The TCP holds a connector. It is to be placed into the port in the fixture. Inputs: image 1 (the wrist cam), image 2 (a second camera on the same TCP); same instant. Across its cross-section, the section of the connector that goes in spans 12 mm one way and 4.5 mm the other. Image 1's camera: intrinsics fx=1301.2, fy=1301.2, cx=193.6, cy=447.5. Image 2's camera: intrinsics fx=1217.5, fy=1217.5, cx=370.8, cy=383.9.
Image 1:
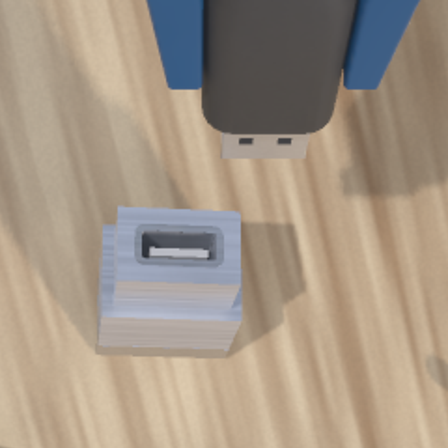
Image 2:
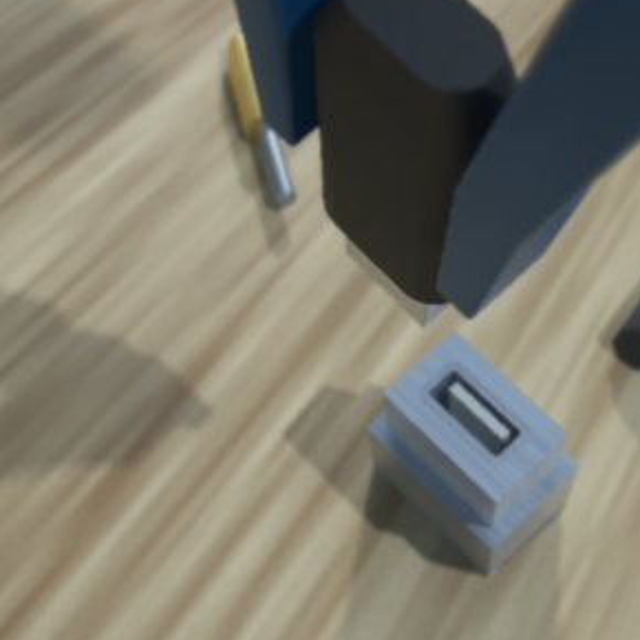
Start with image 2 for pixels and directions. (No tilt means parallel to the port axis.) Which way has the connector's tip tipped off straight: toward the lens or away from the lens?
Away from the lens, by 4.8°.
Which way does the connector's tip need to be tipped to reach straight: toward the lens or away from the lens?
Toward the lens, by 4.8°.
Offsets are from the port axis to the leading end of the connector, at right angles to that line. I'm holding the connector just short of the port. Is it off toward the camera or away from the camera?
It's off away from the camera.
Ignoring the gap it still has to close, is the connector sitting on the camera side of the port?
No
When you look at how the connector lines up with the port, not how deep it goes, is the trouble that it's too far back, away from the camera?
Yes
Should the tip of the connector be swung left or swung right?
It should be swung right.
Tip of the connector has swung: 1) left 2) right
1
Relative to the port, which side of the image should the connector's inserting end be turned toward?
Right
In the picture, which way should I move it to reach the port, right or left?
right
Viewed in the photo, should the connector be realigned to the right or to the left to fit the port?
Right
